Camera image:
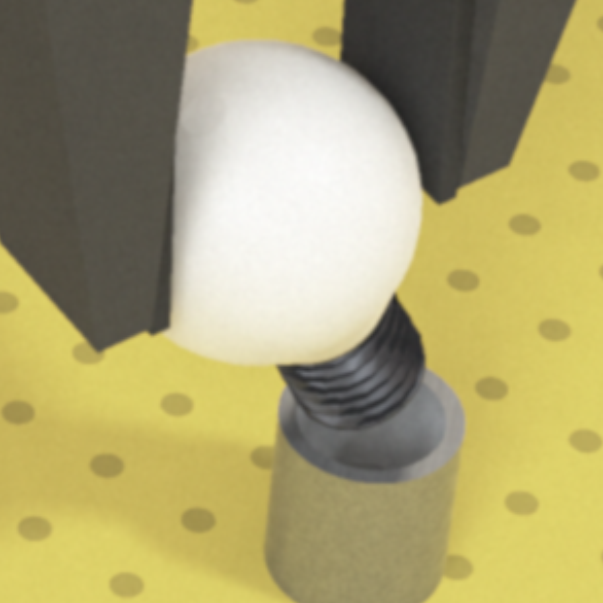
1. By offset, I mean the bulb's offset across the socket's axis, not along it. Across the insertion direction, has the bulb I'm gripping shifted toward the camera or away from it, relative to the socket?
It has shifted away from the camera.
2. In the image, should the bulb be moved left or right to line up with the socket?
Right
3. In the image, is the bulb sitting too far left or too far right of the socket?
Left
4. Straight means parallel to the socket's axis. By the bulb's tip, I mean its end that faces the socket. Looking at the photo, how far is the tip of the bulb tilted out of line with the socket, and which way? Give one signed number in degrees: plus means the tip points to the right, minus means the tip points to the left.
20.9°
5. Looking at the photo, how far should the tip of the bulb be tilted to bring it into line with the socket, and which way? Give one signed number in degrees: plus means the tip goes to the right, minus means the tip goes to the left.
-20.9°
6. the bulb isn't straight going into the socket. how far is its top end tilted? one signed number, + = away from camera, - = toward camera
-16.9°
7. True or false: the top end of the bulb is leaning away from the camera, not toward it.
False
